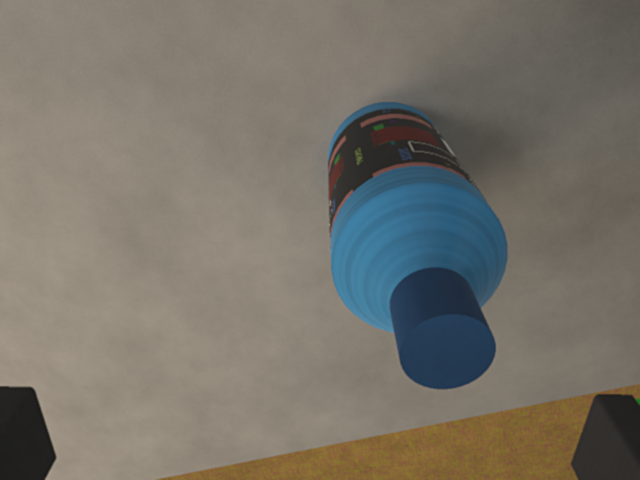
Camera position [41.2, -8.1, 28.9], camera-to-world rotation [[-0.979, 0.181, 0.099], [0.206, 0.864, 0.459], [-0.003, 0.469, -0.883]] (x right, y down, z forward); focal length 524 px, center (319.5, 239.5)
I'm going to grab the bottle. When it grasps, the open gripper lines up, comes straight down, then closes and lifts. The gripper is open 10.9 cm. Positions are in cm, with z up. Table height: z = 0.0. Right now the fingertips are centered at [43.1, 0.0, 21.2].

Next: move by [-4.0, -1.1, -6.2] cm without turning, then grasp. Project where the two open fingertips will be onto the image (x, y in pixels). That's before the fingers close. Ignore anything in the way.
[255, 210] and [629, 215]

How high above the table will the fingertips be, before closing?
15.0 cm

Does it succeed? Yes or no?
No

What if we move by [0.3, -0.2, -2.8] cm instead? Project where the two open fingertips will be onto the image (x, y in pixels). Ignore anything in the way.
[87, 332] and [521, 338]

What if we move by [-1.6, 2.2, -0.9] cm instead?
[171, 448] and [633, 454]

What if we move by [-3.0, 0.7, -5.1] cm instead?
[236, 286] and [610, 291]

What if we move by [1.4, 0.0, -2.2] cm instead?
[36, 360] and [482, 366]

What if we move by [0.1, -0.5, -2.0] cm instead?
[72, 345] and [539, 351]

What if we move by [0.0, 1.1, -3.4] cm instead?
[124, 353] and [524, 358]

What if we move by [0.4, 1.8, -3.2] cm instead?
[118, 381] and [513, 386]
